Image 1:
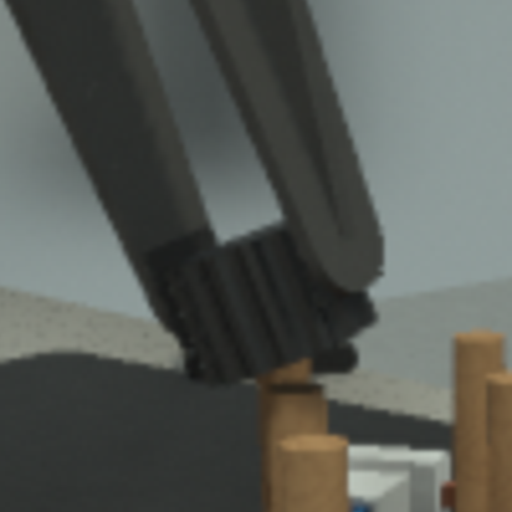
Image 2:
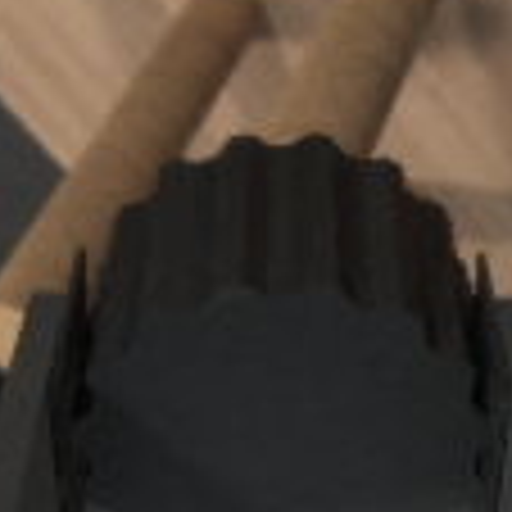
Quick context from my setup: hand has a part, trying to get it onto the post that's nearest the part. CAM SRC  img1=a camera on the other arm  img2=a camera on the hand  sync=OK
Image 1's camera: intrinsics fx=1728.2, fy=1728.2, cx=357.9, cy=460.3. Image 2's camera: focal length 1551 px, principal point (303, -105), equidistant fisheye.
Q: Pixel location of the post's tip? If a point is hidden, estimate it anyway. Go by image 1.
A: (296, 387)
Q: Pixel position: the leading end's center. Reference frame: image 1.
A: (292, 352)
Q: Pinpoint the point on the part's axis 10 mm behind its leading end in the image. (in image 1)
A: (267, 288)
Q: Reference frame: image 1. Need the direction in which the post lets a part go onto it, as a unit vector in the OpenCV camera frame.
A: [0.03, 0.97, 0.26]
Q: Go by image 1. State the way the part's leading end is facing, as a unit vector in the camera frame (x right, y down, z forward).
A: [0.36, 0.91, 0.19]
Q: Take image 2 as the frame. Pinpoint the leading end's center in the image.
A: (282, 289)
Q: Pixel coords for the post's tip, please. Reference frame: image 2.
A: (277, 222)
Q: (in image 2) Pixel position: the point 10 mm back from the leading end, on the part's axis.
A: (282, 375)
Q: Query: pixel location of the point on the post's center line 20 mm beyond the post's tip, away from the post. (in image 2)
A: (181, 414)
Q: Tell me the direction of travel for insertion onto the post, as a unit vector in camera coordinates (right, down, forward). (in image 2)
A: [0.30, -0.47, 0.83]
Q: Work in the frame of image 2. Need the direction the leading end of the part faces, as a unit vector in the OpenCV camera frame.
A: [-0.01, -0.36, 0.93]
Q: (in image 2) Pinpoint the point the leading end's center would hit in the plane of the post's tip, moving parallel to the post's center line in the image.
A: (302, 248)
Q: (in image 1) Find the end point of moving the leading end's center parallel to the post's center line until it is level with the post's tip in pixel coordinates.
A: (293, 383)
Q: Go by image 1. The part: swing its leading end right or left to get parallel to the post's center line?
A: Left
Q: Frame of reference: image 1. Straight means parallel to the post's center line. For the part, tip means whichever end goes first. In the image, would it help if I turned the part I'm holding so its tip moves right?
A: No
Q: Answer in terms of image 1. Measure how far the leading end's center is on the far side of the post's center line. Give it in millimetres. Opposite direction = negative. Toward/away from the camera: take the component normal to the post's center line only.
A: 3
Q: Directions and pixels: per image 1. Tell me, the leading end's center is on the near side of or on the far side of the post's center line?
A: Far side
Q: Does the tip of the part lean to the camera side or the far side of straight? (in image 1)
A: It leans to the camera side, by 4°.
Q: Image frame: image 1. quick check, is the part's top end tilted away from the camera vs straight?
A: yes
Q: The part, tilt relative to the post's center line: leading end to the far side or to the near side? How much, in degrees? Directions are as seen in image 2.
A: Far side, 14°
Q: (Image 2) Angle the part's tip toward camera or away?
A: toward
